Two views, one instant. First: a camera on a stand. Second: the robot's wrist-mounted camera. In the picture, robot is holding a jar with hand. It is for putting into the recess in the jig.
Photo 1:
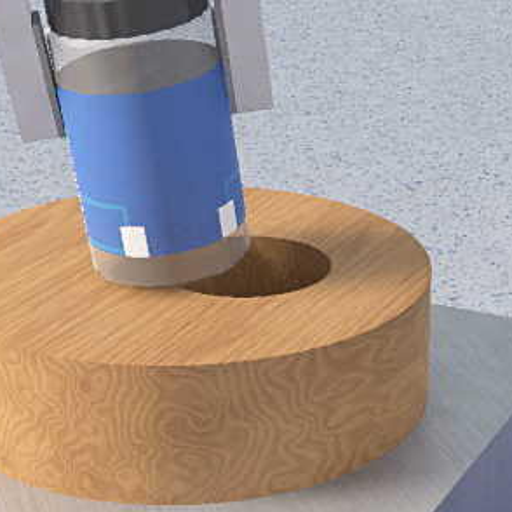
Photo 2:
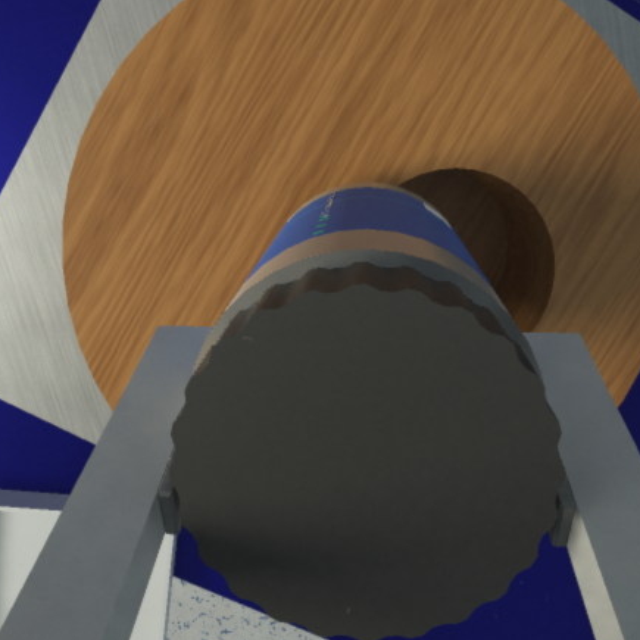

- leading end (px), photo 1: (172, 256)
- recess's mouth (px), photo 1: (246, 265)
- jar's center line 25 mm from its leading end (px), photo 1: (161, 191)
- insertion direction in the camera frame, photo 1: [-0.01, 0.88, 0.47]
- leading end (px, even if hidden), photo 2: (367, 279)
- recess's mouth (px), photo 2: (453, 273)
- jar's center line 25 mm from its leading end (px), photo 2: (366, 306)
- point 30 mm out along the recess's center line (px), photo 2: (482, 297)
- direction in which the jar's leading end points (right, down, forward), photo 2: [0.04, -0.22, 0.98]
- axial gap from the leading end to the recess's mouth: 4 mm
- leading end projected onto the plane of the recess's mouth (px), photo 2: (365, 276)
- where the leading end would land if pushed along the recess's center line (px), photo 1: (173, 268)
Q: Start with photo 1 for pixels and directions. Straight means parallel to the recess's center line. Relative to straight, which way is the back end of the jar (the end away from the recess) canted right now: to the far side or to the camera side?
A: Camera side
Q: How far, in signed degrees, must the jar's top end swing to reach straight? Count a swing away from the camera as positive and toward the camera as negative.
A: +3°
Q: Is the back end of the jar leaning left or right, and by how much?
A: Left, 7°
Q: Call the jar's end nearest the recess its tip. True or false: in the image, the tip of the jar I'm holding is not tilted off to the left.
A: True
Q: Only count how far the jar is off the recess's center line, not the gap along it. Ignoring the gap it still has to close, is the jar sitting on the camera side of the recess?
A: Yes
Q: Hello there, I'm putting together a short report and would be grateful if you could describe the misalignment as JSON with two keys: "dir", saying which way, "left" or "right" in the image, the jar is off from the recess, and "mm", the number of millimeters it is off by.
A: {"dir": "left", "mm": 26}
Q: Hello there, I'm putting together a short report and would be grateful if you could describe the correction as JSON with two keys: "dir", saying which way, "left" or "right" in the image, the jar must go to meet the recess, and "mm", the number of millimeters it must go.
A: {"dir": "right", "mm": 26}
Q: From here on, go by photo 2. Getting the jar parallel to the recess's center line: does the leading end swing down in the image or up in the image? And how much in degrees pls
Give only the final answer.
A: 3° down
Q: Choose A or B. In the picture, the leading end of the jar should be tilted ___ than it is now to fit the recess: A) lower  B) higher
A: A
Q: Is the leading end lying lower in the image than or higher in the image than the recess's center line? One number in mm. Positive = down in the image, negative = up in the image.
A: 0
